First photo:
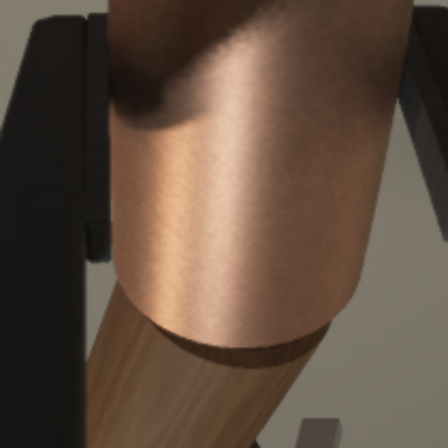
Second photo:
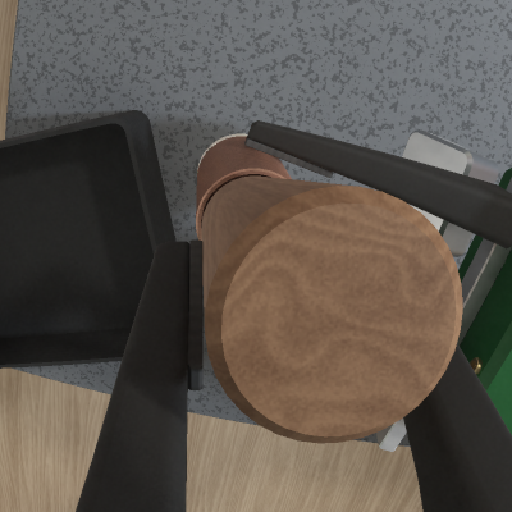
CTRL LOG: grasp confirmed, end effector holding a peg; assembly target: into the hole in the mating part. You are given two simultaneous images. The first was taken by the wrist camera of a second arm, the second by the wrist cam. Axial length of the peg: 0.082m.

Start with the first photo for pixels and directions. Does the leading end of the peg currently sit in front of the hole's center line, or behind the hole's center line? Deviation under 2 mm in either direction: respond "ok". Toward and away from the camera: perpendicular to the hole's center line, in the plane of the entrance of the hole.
ok
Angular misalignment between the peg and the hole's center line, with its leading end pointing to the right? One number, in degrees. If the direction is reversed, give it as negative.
14
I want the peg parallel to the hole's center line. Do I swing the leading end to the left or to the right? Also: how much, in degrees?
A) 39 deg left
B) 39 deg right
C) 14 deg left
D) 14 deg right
C
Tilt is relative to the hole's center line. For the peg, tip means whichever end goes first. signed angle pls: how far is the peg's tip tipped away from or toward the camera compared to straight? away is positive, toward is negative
-2°
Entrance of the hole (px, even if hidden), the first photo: [238, 253]
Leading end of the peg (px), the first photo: [236, 270]
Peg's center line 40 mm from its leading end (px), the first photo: [148, 443]
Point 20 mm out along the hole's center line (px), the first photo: [226, 367]
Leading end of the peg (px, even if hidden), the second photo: [253, 227]
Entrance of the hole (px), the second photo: [252, 223]
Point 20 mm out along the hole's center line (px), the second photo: [261, 257]
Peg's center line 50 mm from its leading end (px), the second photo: [287, 264]
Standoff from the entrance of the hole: 2.6 mm
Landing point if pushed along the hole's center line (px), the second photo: [252, 224]
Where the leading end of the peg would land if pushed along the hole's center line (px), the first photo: [238, 253]
